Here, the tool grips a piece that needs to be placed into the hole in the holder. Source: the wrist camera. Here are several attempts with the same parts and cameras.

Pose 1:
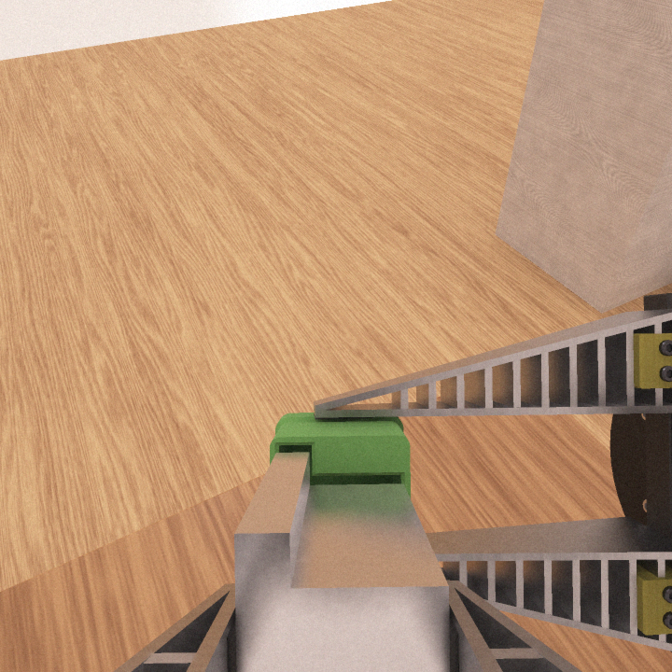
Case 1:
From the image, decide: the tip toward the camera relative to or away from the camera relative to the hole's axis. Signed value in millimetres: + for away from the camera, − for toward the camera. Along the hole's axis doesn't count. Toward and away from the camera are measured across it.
0.0
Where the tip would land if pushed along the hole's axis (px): [340, 506]
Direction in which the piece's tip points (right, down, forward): [0.00, 0.00, 1.00]

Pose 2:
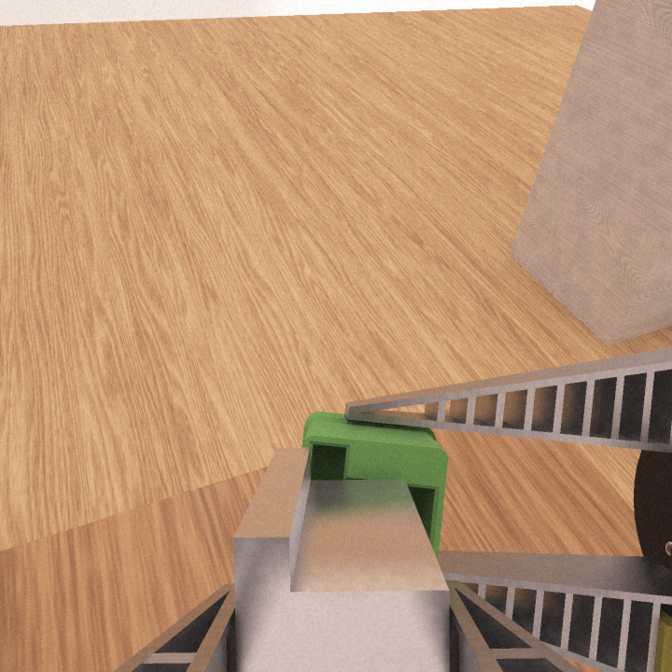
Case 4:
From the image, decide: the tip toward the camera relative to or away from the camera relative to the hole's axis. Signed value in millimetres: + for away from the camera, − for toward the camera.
-2.6
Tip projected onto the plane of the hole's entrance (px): [341, 507]
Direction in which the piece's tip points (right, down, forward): [0.01, -0.03, 1.00]

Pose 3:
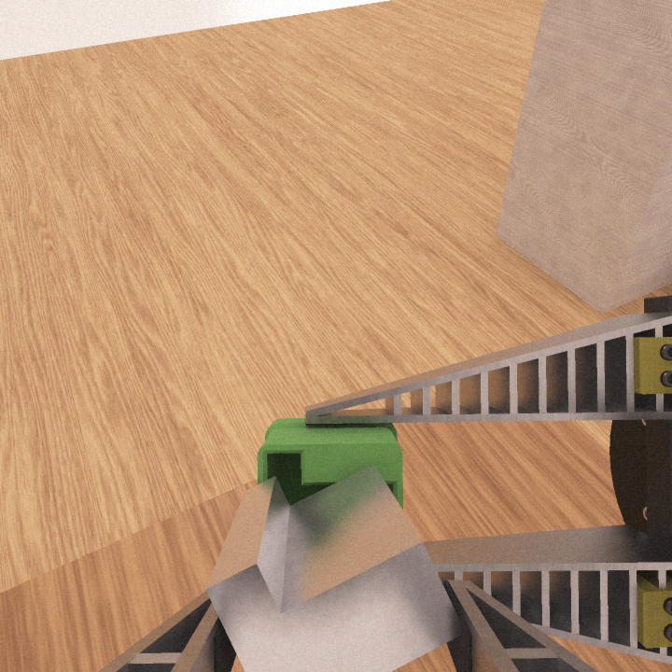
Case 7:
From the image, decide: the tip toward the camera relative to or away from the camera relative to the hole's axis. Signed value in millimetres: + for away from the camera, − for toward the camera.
0.0
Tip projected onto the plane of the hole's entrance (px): [330, 516]
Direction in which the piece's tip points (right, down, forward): [-0.06, 0.02, 1.00]

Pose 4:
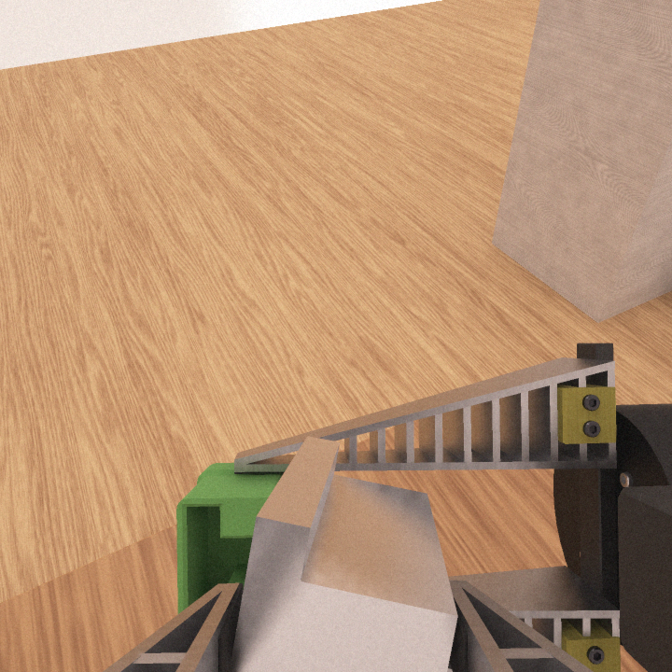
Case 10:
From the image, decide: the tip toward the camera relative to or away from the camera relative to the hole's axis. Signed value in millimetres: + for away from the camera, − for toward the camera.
-23.1
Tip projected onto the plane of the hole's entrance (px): [357, 504]
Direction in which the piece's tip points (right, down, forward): [0.08, -0.03, 1.00]

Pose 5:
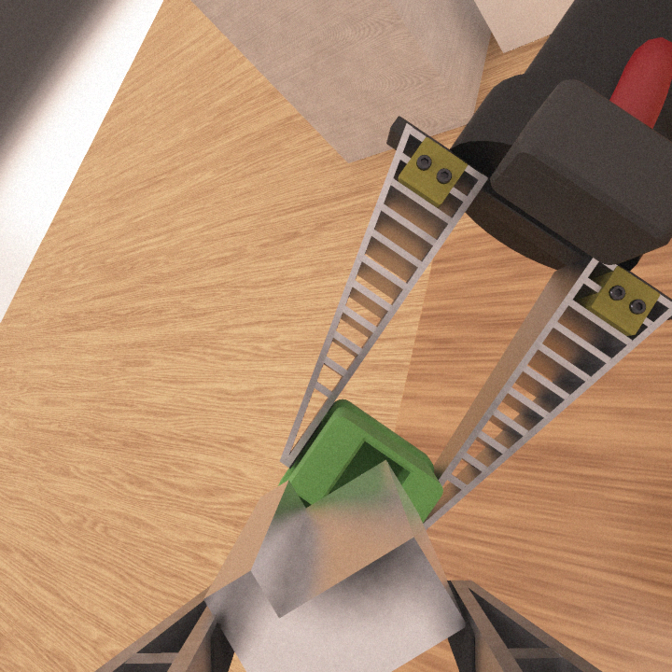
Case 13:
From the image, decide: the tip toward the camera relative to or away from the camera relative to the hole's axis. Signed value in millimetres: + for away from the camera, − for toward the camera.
-1.7
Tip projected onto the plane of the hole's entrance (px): [347, 498]
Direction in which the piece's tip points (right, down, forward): [0.02, 0.02, 1.00]

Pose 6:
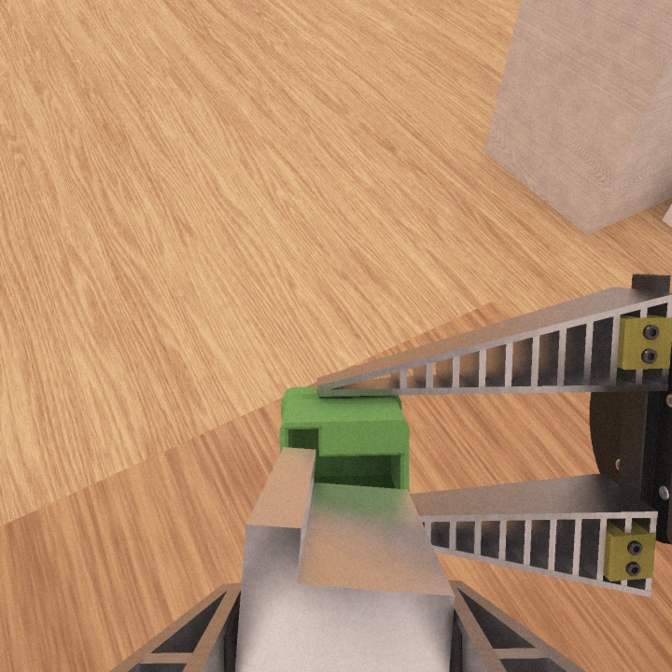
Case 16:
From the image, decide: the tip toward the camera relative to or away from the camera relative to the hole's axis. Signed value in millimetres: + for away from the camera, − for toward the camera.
-1.0
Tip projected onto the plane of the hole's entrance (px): [339, 480]
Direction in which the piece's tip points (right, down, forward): [0.00, 0.00, 1.00]

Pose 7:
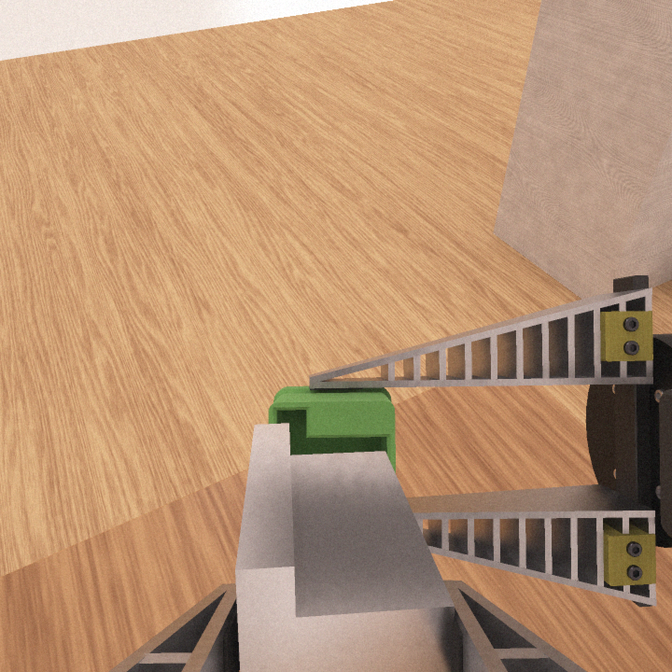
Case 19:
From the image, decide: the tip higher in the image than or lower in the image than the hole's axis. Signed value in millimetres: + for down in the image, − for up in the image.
-1.5
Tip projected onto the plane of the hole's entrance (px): [324, 460]
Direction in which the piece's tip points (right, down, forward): [-0.09, -0.20, 0.97]

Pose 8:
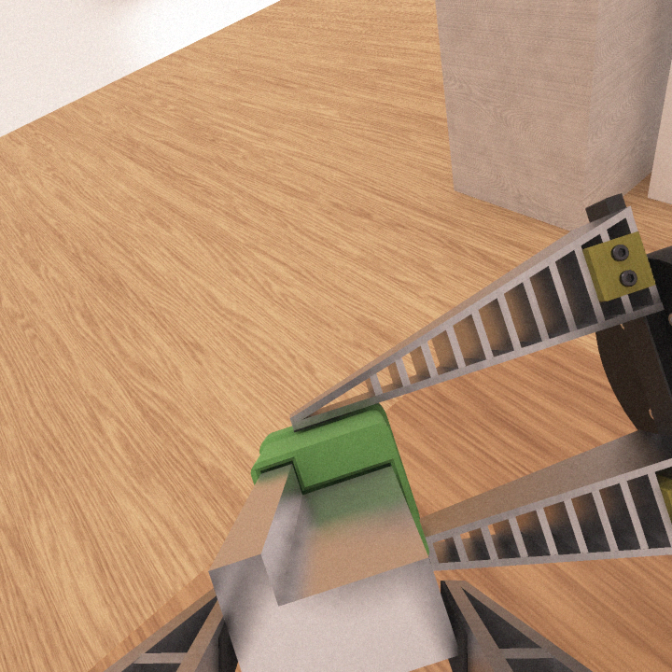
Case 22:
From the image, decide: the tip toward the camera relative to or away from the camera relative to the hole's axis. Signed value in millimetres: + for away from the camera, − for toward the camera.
0.1
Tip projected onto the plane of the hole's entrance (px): [340, 512]
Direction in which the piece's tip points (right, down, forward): [0.00, -0.01, 1.00]
